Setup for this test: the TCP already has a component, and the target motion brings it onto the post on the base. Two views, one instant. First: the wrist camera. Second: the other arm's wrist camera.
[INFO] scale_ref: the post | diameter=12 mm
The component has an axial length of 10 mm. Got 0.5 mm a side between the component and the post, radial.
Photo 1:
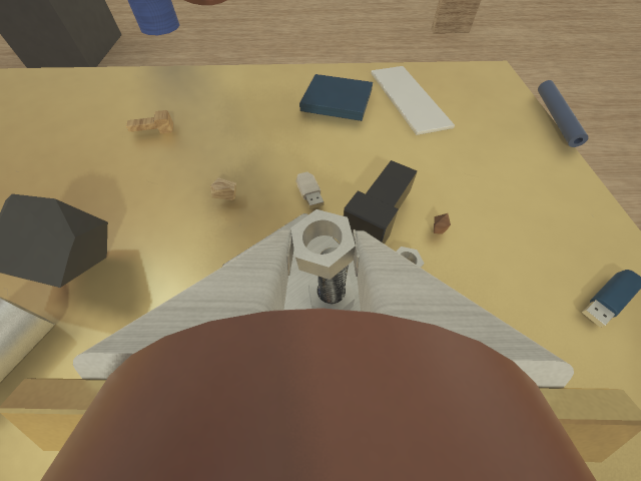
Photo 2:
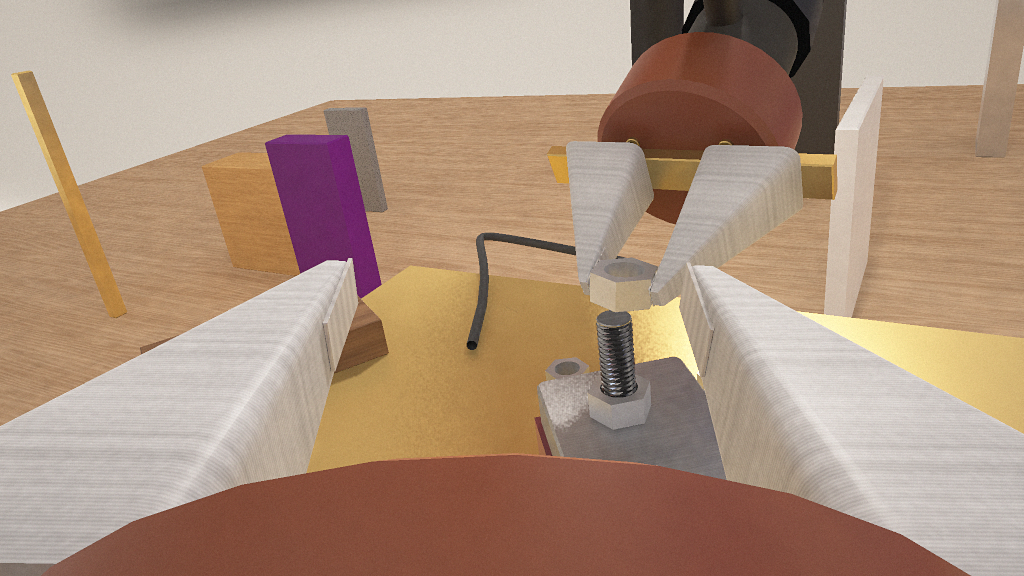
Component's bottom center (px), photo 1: (323, 251)
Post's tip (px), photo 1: (333, 259)
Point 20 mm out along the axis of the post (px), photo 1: (335, 227)
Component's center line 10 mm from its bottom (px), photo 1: (322, 236)
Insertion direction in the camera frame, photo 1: [0.00, 0.56, 0.83]
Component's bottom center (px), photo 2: (623, 298)
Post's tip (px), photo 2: (613, 317)
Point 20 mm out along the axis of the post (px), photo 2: (609, 261)
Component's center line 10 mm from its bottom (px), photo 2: (624, 270)
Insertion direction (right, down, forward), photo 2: [0.13, 0.90, 0.42]
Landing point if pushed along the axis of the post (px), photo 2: (624, 318)
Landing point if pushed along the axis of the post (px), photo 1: (323, 261)
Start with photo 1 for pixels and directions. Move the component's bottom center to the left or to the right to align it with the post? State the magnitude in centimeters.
0.36 cm right
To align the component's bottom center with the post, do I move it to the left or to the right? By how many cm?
0.36 cm right
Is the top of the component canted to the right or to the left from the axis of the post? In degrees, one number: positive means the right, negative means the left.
-3
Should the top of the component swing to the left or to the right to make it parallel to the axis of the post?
Right
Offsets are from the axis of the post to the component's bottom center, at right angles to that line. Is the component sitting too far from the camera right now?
No
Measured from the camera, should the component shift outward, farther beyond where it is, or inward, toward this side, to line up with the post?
Outward
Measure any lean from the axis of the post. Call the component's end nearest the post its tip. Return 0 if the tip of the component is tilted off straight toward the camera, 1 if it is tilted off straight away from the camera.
1
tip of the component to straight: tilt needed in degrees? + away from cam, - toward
-5°
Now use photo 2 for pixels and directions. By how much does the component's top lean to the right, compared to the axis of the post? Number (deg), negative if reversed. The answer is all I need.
5
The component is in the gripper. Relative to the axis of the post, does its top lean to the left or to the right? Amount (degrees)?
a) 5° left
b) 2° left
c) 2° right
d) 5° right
d
